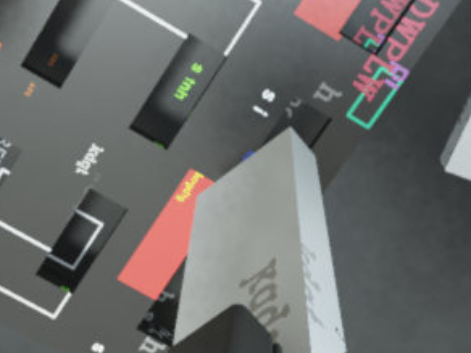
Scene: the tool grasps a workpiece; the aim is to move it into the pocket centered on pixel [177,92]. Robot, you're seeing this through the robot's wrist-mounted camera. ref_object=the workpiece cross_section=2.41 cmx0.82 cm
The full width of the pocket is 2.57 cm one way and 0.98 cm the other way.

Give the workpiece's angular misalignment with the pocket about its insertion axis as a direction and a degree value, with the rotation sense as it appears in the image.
clockwise 19 deg

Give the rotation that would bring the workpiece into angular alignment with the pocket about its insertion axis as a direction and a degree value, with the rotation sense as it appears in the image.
anticlockwise 19 deg

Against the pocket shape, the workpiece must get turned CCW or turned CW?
CCW

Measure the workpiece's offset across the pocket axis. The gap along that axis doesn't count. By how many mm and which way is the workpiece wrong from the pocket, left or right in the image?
19 mm right

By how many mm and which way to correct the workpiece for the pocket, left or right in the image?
19 mm left

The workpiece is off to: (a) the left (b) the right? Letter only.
b

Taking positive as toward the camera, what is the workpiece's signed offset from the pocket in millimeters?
-10 mm
